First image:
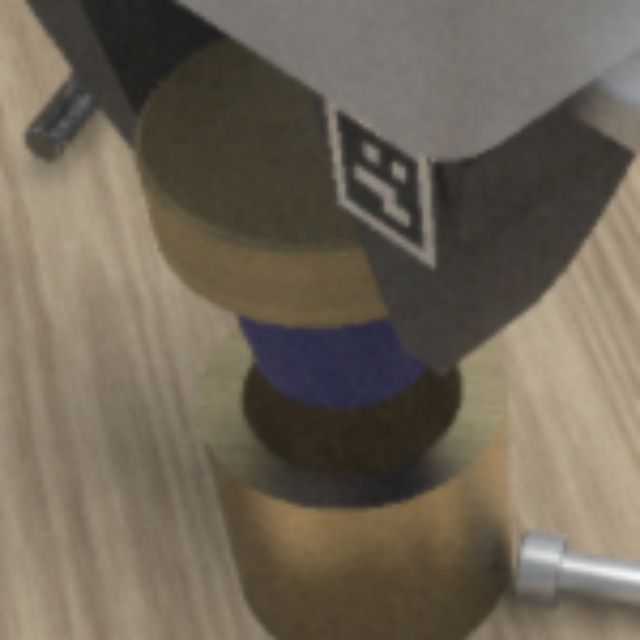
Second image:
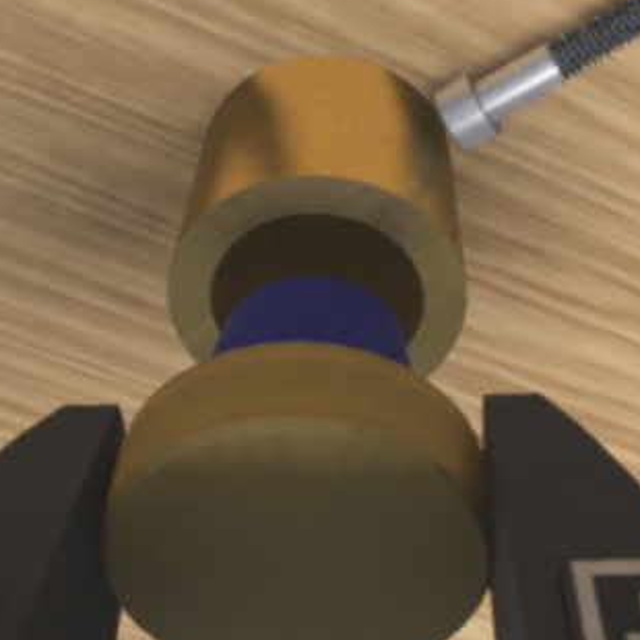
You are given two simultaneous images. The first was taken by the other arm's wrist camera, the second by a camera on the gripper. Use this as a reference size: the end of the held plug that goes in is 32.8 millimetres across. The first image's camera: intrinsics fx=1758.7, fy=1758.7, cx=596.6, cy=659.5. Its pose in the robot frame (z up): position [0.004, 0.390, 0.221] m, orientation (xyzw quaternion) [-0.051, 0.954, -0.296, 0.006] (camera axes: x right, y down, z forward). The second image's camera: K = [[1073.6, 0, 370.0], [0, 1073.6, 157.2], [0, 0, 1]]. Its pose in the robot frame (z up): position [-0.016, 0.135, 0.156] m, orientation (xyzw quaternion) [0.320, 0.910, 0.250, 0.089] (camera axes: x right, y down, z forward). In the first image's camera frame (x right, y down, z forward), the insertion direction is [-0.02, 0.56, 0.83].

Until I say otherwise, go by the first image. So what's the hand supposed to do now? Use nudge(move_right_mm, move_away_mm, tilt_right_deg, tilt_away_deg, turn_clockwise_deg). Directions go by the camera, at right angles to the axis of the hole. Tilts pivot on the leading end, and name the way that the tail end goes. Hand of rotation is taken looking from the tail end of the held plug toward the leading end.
nudge(0.1, -0.1, 0, 0, 0)
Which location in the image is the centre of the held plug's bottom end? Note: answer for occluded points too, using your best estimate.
(345, 339)
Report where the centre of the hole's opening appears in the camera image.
(352, 391)
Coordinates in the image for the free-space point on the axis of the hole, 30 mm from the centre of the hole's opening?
(331, 239)
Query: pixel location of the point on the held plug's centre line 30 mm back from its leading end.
(322, 176)
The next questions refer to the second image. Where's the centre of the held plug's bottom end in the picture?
(313, 349)
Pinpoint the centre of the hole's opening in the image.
(317, 302)
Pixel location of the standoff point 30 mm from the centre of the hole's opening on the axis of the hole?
(306, 446)
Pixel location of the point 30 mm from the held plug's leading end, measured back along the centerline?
(301, 512)
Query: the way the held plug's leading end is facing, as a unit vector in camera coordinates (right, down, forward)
[0.00, -0.51, 0.86]
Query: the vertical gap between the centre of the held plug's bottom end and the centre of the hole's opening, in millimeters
10.8 mm
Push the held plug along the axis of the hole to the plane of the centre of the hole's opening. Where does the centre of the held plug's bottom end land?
(316, 302)
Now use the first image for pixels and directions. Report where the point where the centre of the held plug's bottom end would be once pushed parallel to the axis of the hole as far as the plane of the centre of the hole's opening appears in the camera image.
(352, 390)
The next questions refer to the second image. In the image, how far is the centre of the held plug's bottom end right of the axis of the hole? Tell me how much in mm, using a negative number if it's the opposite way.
-0.1
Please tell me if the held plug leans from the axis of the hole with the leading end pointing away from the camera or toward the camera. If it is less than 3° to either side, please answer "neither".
neither
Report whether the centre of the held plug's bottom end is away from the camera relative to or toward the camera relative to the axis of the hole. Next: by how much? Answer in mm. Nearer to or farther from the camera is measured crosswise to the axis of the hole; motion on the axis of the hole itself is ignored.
0.0 mm
